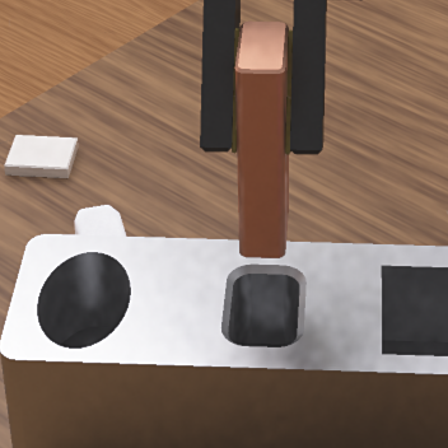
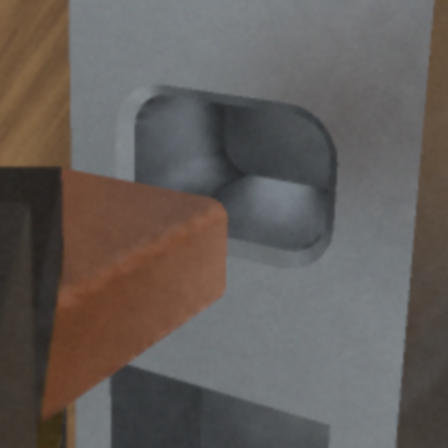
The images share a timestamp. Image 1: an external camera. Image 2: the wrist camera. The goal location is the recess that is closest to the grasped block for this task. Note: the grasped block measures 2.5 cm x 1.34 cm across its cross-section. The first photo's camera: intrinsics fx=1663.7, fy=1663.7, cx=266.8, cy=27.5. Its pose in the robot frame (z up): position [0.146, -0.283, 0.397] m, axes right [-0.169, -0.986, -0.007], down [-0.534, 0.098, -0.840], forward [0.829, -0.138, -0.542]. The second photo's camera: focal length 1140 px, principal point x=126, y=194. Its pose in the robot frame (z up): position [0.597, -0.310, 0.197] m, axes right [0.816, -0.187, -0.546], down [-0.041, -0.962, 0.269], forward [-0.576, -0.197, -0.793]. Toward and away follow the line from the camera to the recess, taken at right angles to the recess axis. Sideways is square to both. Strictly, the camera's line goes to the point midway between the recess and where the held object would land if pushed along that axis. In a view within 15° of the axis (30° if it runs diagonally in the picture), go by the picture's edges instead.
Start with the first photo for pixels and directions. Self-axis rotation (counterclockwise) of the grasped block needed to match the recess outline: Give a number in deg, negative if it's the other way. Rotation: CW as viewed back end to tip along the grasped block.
0
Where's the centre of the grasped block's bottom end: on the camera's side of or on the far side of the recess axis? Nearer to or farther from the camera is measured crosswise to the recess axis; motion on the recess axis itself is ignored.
Far side
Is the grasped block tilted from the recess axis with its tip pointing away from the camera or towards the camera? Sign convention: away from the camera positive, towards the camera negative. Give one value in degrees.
0
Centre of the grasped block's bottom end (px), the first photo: x=264, y=231
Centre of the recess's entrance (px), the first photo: x=264, y=304
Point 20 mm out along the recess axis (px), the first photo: x=263, y=253
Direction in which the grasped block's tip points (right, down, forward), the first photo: [0.01, 0.84, 0.54]
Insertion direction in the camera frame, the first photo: [0.01, 0.84, 0.54]
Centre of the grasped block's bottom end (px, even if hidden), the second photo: x=142, y=231
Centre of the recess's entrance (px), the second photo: x=219, y=175
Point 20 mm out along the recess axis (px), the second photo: x=146, y=214
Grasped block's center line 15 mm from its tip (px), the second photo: x=72, y=270
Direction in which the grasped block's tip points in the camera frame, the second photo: [0.55, -0.27, 0.79]
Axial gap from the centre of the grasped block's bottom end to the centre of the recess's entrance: 25.7 mm
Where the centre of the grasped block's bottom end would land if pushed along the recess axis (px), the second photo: x=237, y=179
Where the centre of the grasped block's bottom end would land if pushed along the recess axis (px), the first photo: x=265, y=297
